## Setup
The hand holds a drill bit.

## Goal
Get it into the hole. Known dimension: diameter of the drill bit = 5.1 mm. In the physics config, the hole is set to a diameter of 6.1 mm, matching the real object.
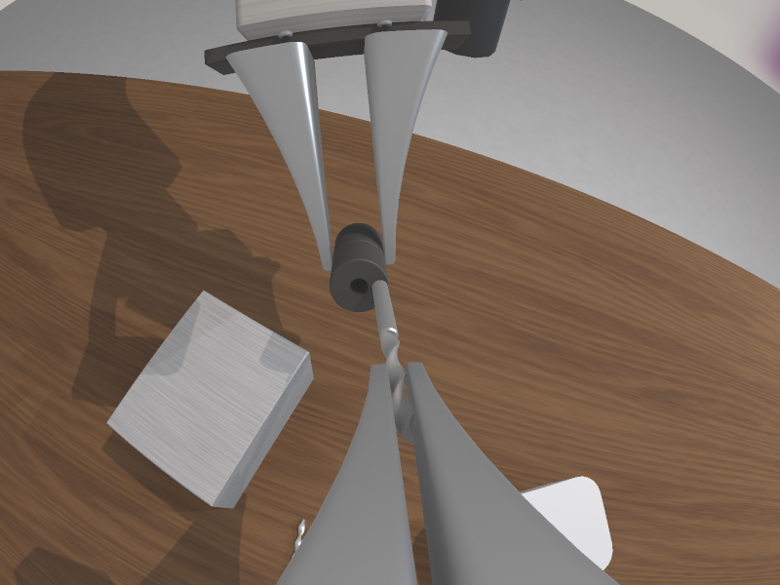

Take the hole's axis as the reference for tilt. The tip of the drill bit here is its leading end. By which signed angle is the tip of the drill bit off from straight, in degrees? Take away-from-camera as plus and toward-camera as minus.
-2°
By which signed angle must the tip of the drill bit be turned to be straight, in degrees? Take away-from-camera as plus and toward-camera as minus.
+2°
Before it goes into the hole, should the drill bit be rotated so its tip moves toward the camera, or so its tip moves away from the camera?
It should be rotated so its tip moves away from the camera.
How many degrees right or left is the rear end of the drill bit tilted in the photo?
2° right.
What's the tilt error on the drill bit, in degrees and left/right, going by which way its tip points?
2° left
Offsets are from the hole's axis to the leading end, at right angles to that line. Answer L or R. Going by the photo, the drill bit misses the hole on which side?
R
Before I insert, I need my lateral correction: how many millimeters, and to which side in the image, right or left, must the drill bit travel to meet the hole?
6.8 mm, left
